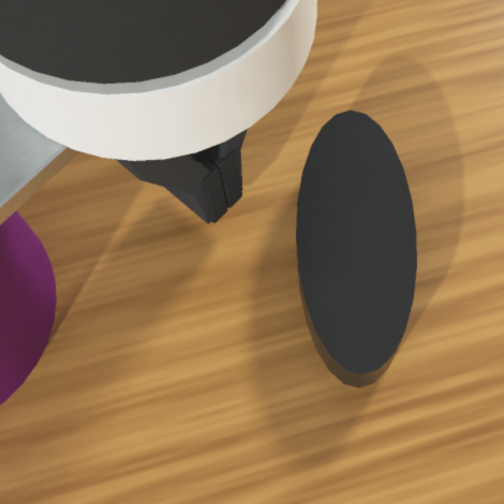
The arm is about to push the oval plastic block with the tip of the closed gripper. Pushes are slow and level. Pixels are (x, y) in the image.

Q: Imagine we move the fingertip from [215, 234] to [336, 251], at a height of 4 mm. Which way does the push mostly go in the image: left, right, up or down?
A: right

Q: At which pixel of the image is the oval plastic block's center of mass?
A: [354, 245]

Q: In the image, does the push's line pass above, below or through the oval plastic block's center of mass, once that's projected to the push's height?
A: Through it

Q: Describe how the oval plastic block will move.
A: It slides along with almost no turn.
